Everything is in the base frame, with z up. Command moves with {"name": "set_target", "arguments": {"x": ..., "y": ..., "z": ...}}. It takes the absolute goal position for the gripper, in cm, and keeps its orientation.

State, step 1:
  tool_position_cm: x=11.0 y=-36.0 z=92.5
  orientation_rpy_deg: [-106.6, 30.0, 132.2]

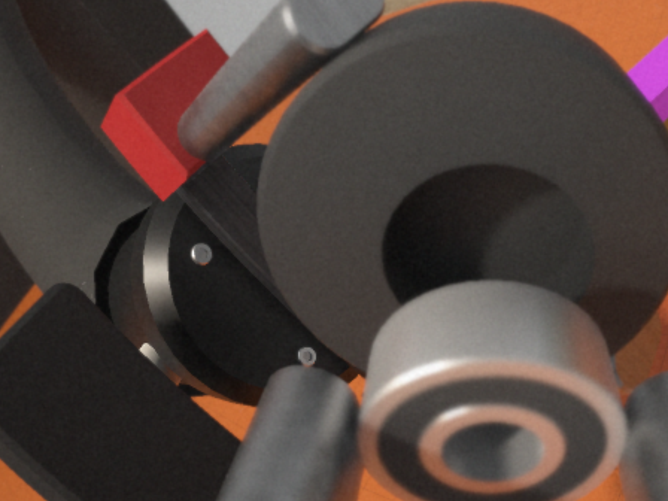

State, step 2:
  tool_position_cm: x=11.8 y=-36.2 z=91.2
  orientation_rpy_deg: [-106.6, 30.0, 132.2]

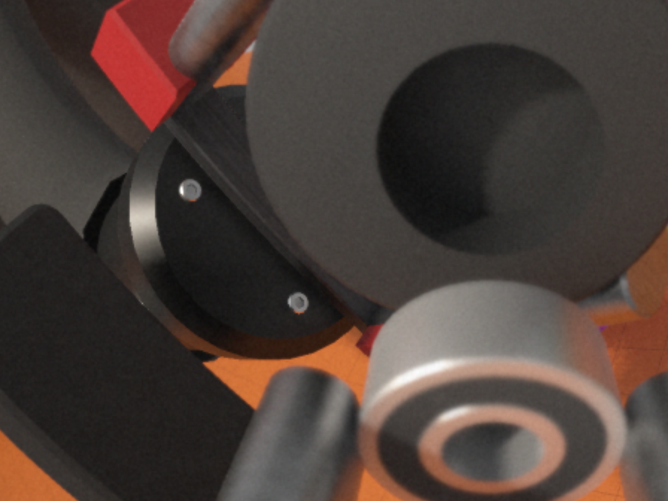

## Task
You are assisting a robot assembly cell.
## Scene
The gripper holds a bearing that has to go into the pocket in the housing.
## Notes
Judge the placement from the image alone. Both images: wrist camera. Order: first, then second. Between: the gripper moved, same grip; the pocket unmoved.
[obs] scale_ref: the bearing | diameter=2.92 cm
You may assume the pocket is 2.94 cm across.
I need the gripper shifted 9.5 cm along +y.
{"name": "set_target", "arguments": {"x": 11.8, "y": -26.7, "z": 91.2}}
